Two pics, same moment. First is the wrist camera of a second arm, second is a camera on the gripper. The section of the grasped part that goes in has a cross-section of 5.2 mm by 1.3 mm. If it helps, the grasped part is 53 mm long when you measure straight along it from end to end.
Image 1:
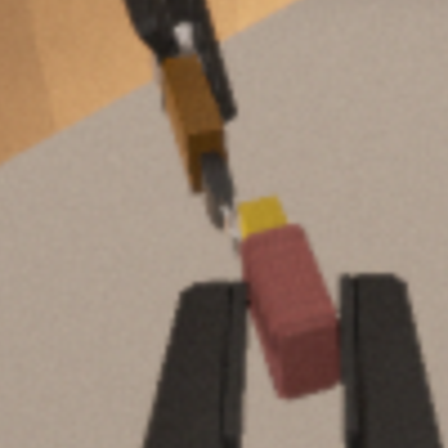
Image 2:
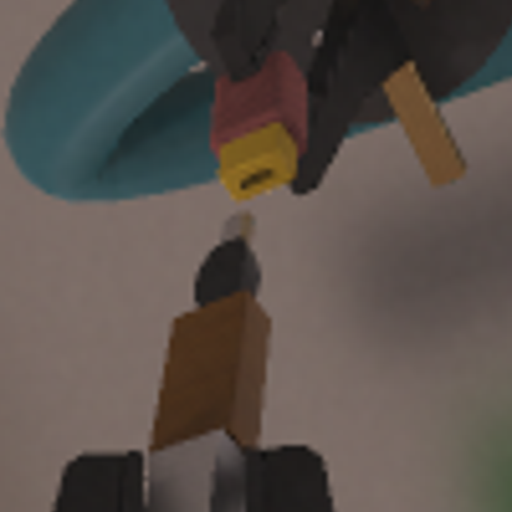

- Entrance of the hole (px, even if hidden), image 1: (259, 223)
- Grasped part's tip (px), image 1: (237, 246)
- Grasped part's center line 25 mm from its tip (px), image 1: (201, 142)
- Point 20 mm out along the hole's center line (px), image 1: (227, 132)
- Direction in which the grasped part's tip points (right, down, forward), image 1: [0.27, 0.42, -0.87]
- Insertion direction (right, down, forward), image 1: [0.27, 0.47, -0.84]
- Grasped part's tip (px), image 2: (236, 216)
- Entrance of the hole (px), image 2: (257, 178)
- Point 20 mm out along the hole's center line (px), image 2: (253, 276)
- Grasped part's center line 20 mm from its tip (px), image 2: (221, 321)
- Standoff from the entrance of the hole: 1.8 mm
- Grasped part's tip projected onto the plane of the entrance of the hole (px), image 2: (237, 208)
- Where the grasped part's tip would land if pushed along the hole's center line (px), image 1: (240, 256)
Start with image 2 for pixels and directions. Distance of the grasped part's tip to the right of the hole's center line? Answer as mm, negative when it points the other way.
-2.5
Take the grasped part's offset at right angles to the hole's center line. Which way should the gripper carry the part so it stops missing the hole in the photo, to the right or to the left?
It should carry it to the right.
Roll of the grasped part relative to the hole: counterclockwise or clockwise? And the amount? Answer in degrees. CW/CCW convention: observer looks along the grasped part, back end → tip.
Hard to tell from this view: probably between 25° clockwise and 6° counterclockwise. A closer look or another angle would help.
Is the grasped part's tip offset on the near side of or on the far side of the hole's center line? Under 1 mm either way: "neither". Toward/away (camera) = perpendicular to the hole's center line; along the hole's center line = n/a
Far side
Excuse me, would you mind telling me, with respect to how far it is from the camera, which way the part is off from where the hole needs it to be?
Too far from the camera
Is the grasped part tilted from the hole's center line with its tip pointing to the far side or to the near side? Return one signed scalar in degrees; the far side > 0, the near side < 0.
-2
